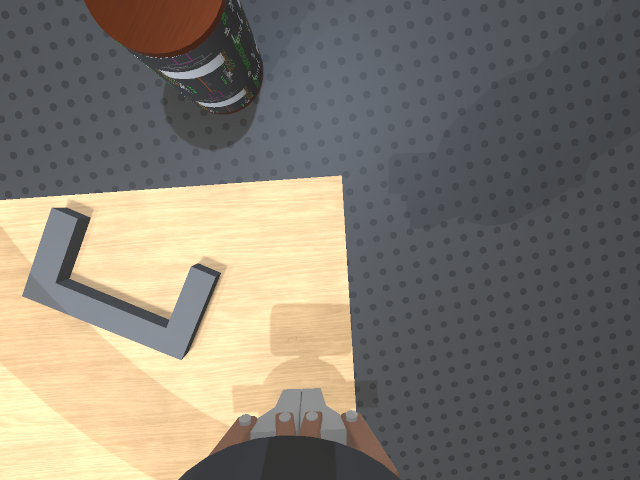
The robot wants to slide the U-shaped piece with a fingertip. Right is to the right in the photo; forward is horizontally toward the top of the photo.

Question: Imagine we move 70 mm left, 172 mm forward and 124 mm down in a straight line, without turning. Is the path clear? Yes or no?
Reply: No
